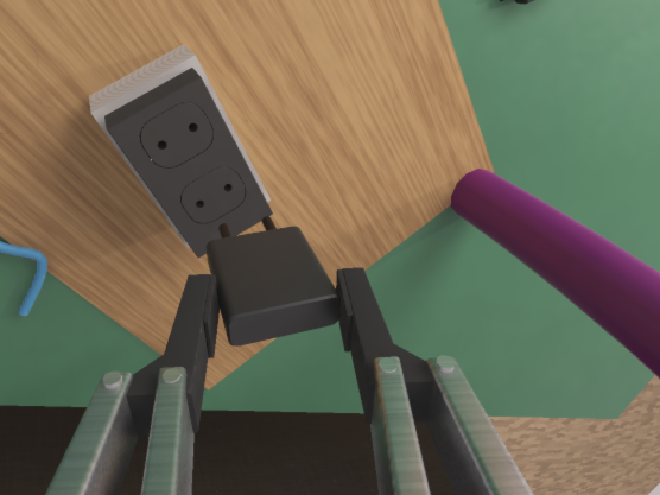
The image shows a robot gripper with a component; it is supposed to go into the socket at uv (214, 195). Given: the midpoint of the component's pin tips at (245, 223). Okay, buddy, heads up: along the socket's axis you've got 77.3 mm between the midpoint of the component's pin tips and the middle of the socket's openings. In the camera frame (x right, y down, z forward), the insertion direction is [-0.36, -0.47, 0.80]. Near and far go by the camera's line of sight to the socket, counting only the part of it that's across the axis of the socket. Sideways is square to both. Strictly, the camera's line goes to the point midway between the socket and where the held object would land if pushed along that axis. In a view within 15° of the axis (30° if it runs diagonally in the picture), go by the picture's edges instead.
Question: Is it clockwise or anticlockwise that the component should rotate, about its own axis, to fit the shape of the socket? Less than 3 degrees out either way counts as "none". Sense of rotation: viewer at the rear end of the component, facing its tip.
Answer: anticlockwise
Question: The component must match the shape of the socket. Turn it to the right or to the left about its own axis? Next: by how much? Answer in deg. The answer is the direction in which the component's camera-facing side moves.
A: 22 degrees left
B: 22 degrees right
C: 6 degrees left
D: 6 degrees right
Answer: A
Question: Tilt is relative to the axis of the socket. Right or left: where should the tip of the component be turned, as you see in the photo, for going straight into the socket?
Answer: left
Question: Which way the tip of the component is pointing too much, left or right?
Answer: It points too much to the right.
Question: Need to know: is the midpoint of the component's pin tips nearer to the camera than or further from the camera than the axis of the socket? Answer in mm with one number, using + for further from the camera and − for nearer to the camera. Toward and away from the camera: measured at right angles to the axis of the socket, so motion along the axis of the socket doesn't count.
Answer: -23.6
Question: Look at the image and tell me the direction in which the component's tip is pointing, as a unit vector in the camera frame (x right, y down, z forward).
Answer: [-0.28, -0.51, 0.81]
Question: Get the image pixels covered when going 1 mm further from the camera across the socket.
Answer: 1.5
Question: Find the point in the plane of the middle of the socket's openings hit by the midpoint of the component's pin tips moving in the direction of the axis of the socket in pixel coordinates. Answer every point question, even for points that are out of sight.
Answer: (205, 158)
